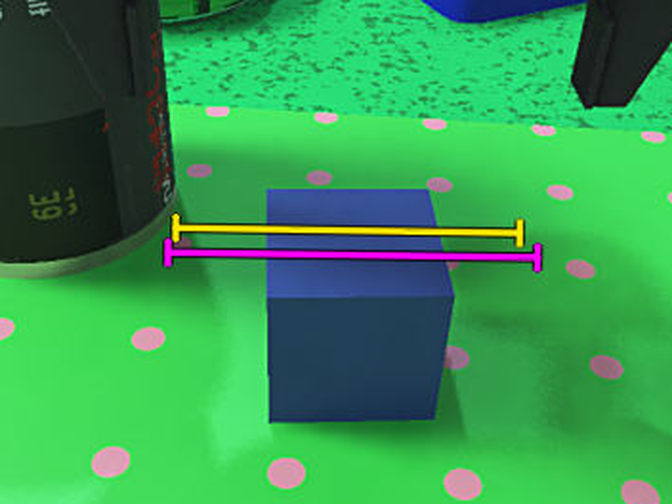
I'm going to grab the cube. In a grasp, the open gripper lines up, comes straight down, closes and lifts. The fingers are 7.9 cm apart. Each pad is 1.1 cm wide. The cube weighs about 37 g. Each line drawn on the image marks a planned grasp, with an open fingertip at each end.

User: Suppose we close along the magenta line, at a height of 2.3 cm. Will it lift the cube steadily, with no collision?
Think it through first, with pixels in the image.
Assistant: Open fingertips: [168, 252] and [537, 257]
Way in: clear.
The fingers overlap it by 1.2 cm from their tips.
Width at the pads: 3.4 cm
Once gripped, the pads press on it head-on.
Weight: about 37 g
Center of mass: [350, 303], 0.9 cm horizontally from the middle of where it's gripped
The pads can hold that.
Answer: Yes.
